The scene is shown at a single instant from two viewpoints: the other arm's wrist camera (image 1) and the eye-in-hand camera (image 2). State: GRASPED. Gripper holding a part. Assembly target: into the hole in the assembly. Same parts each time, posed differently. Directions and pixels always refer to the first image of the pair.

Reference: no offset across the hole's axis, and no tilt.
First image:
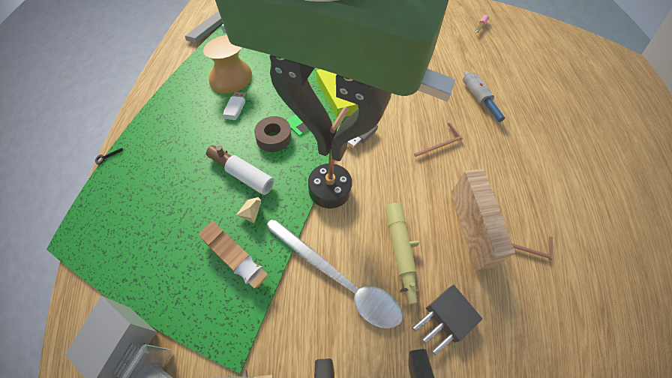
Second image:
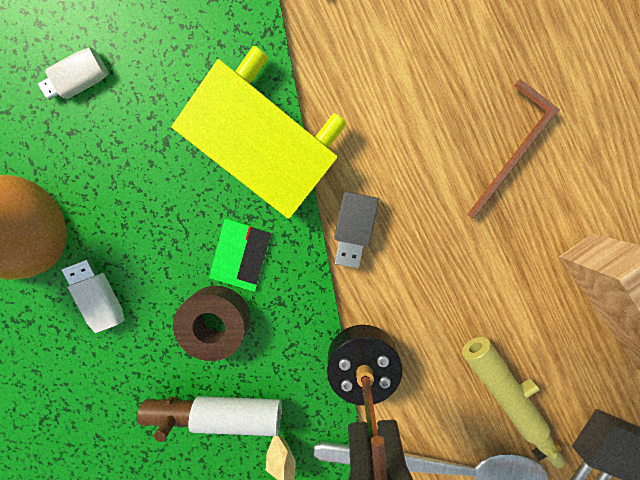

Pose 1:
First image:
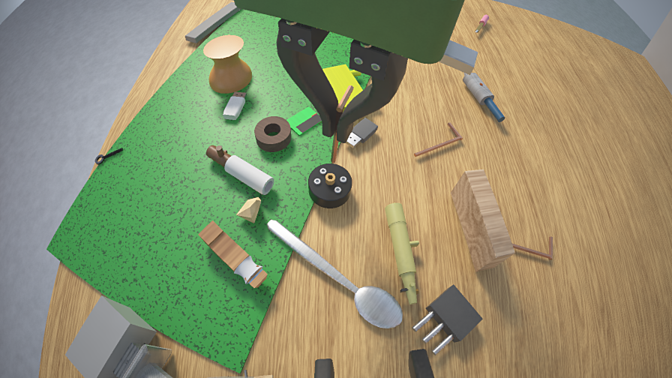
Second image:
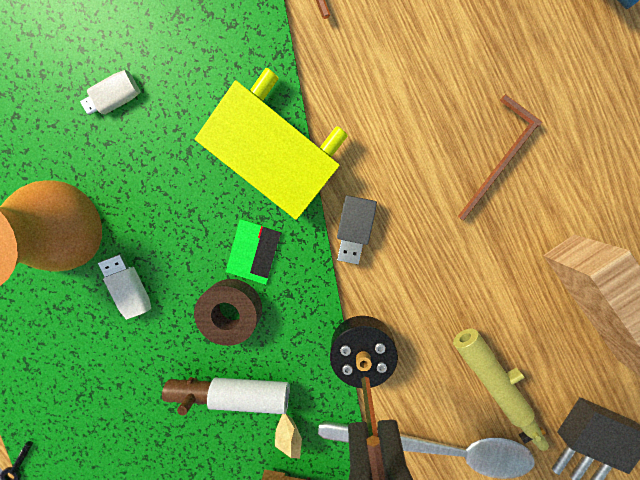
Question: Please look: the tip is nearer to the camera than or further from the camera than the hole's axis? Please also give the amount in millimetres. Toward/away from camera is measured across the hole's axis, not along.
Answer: Further, 3.0 mm
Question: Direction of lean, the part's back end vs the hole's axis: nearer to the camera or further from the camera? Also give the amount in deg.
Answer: Nearer, 0.9°
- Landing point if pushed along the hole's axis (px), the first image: (332, 174)
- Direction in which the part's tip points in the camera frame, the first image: [-0.08, 0.49, 0.87]
